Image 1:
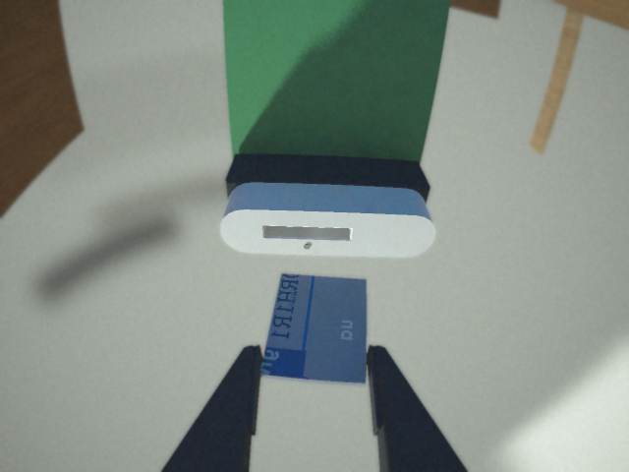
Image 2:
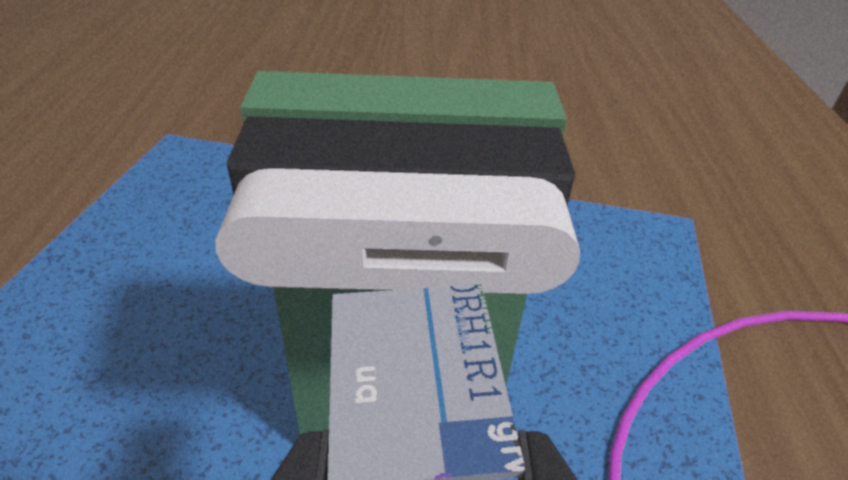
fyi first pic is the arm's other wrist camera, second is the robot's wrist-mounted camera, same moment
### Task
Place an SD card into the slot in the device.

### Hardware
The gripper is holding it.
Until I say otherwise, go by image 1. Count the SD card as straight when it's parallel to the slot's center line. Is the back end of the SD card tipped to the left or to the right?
left
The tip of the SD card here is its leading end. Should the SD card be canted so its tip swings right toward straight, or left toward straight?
Left
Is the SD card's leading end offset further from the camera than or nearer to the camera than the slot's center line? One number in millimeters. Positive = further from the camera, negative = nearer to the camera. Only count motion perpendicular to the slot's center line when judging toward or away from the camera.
5.2
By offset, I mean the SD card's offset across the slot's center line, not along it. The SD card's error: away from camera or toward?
Away from the camera.
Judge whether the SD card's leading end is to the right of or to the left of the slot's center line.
right
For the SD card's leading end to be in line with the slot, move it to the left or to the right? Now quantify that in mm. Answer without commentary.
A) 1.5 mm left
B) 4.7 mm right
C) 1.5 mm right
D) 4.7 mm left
D
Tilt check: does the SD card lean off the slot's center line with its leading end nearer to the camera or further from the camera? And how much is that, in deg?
0 degrees
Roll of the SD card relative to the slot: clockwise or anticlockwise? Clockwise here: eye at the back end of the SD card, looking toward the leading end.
anticlockwise
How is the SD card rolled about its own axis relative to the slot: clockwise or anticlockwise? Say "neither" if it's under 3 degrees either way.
neither
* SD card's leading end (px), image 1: x=323, y=278
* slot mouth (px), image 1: x=307, y=233
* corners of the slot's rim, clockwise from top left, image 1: x=263, y=226, x=351, y=229, x=349, y=239, x=264, y=237
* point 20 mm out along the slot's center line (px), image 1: x=306, y=283
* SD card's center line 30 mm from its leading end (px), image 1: x=313, y=373
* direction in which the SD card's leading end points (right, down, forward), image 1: [0.10, -0.65, 0.76]
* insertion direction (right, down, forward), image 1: [0.00, -0.65, 0.76]
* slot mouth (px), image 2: x=435, y=260
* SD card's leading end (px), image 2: x=407, y=292
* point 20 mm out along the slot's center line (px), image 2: x=437, y=345
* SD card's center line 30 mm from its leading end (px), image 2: x=426, y=467
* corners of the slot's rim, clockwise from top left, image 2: x=364, y=249, x=506, y=254, x=503, y=270, x=365, y=266
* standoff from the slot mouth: 13.4 mm
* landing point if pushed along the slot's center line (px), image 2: x=409, y=238
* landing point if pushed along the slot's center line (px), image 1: x=323, y=246
